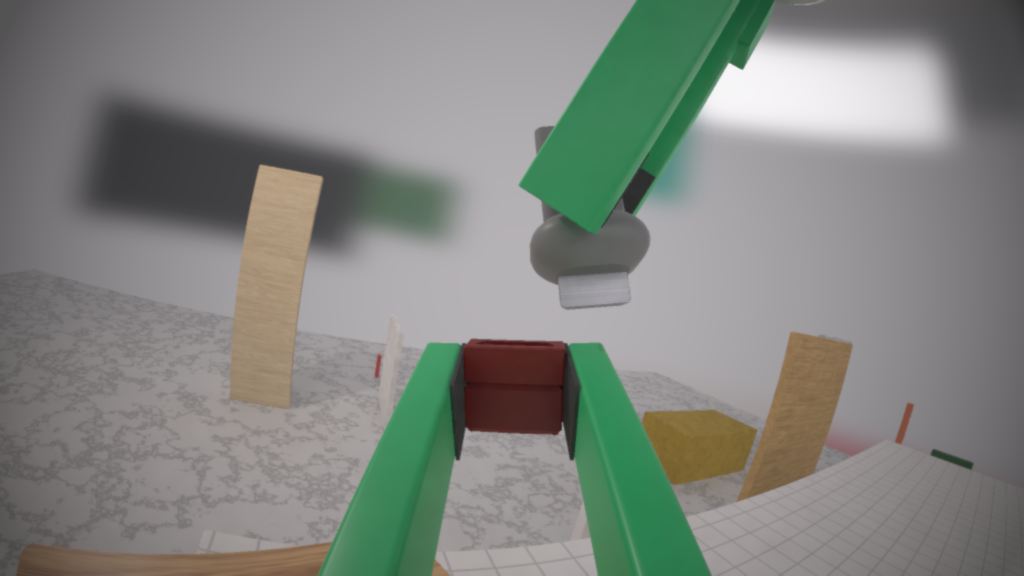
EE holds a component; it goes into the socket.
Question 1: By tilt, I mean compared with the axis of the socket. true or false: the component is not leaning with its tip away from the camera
true

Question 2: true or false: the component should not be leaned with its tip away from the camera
false

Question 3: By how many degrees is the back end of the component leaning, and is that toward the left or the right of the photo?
6°, toward the left.

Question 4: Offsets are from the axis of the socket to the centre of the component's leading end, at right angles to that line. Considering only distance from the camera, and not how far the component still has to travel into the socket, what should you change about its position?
Move it closer to the camera

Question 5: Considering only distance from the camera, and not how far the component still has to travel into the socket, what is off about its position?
It is too far from the camera

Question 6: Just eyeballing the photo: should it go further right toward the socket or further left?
It should go further left.
